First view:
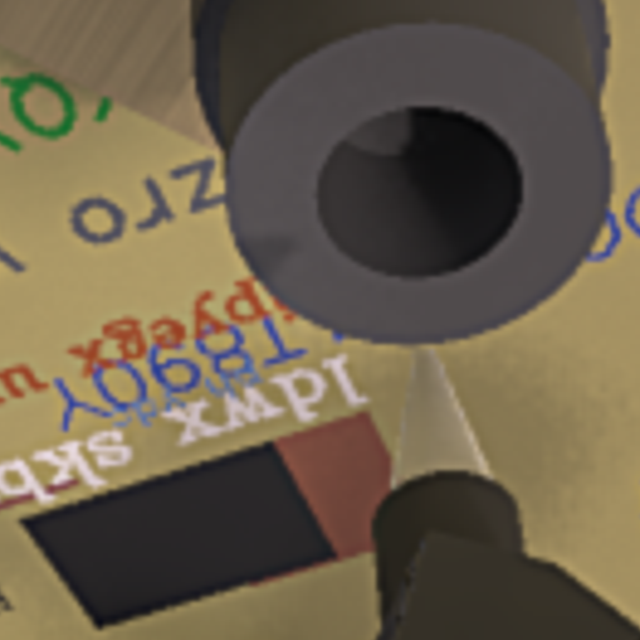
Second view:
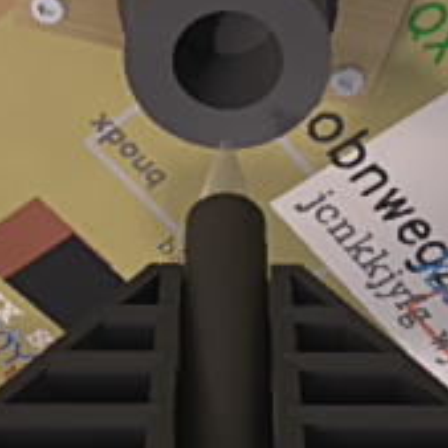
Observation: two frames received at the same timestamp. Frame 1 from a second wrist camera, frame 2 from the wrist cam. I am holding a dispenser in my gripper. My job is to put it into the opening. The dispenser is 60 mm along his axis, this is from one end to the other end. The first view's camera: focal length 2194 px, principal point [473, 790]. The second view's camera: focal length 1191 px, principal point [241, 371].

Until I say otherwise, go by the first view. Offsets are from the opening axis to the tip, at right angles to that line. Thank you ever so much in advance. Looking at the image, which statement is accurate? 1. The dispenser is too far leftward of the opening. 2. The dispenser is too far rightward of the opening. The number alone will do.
1

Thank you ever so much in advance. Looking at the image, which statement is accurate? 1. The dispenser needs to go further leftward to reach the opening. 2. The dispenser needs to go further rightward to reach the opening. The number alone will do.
2

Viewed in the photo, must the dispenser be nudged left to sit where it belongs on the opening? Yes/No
No

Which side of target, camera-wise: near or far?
Near.

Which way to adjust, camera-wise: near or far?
Far.

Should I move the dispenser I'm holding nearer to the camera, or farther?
I should move it farther.
